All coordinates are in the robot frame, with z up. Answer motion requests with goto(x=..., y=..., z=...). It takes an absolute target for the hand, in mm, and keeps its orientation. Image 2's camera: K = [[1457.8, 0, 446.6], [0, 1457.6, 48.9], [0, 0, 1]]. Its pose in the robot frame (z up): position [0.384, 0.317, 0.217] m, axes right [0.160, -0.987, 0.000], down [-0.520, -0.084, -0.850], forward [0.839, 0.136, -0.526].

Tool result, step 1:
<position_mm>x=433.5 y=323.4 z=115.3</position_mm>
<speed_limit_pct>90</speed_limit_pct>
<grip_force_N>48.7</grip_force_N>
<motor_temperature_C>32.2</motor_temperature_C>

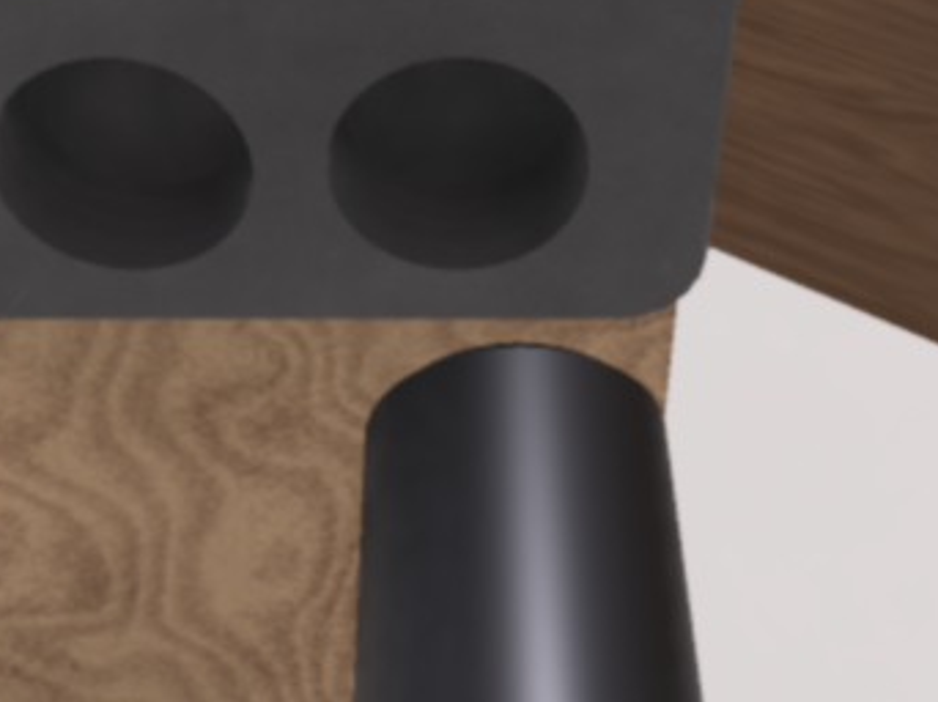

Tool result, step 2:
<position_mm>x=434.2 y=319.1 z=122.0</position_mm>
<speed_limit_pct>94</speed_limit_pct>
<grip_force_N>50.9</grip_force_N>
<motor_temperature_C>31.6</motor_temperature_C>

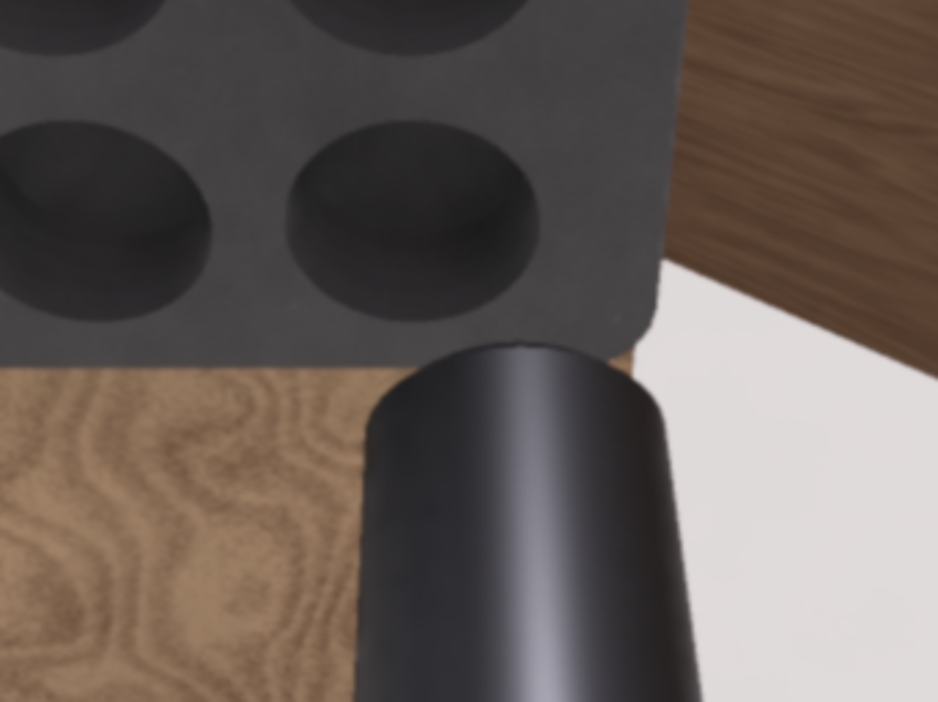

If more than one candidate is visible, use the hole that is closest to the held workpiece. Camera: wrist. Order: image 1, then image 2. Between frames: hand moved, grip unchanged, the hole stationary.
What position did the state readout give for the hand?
x=434.2 y=319.1 z=122.0

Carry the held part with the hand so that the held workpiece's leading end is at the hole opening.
goto(x=457.4, y=331.7, z=121.7)
